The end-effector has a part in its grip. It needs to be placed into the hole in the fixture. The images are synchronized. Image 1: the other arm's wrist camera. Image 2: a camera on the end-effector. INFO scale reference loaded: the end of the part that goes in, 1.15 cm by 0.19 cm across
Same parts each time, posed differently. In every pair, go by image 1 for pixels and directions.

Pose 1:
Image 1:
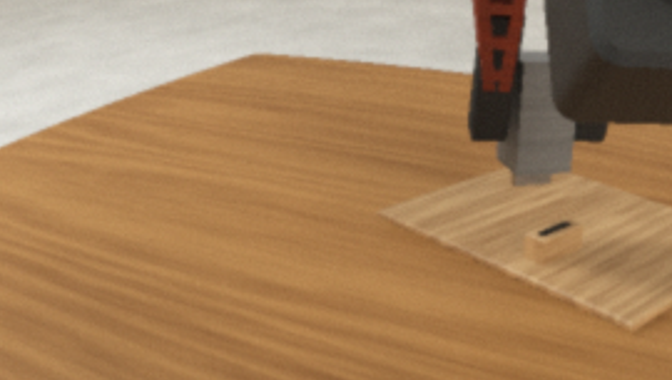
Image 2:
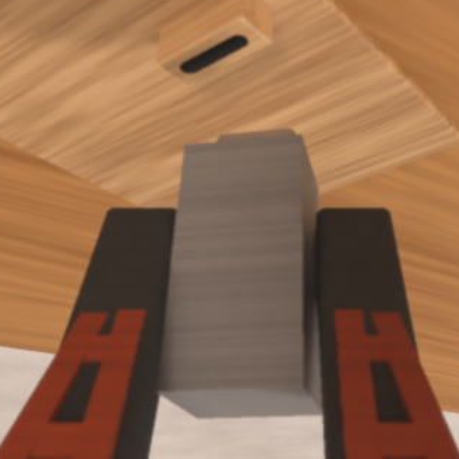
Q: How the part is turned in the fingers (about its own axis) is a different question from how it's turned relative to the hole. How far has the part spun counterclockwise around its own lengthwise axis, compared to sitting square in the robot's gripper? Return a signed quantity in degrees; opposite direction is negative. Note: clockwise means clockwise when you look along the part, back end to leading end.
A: 10

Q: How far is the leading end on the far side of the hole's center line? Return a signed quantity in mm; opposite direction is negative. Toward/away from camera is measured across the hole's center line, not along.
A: 2

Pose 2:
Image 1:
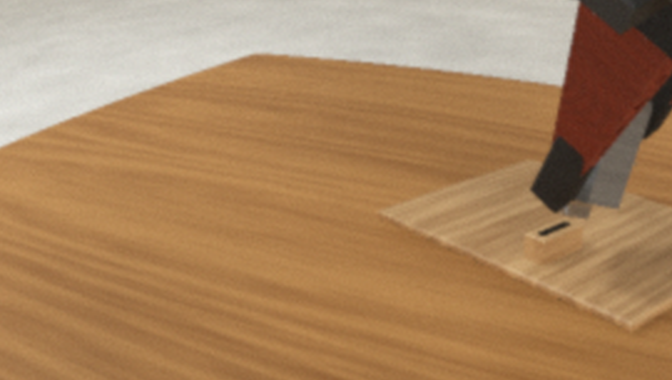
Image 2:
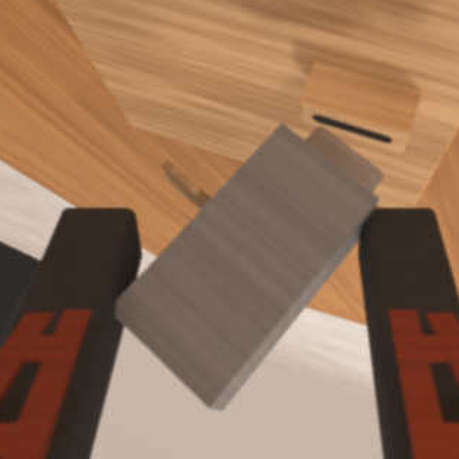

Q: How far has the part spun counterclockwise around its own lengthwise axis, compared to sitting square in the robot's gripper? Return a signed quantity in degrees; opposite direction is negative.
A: 0

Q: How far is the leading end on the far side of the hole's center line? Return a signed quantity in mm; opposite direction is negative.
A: -5

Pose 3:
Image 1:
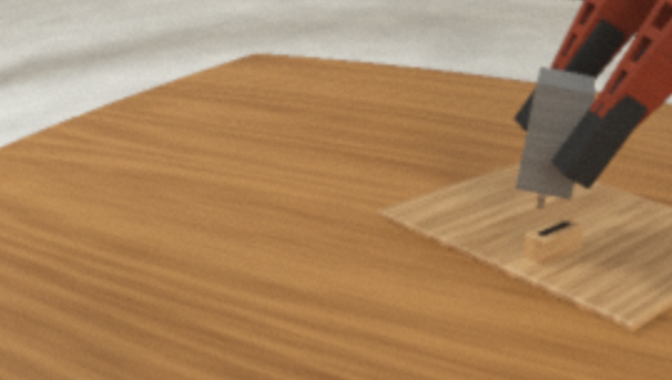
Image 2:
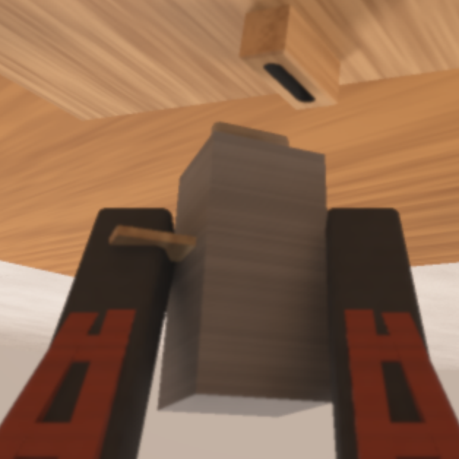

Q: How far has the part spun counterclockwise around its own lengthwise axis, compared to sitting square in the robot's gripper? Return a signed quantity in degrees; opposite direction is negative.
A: -24

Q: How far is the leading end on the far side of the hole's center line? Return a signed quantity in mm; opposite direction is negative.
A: 3

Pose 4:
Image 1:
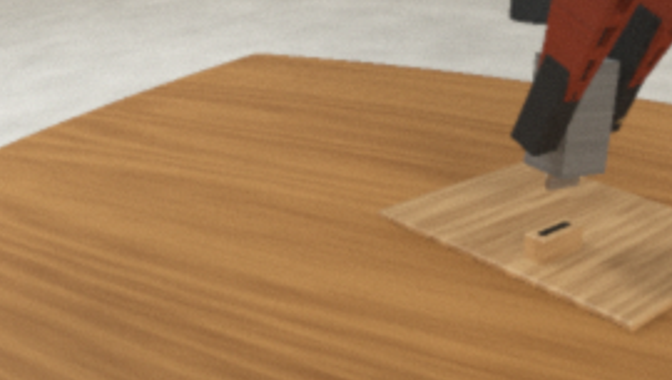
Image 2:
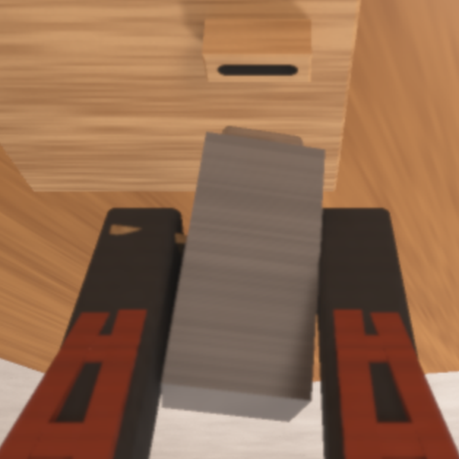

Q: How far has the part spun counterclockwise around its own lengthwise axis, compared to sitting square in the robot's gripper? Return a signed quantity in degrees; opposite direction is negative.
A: -9

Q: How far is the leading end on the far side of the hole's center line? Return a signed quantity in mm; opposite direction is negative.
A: -2
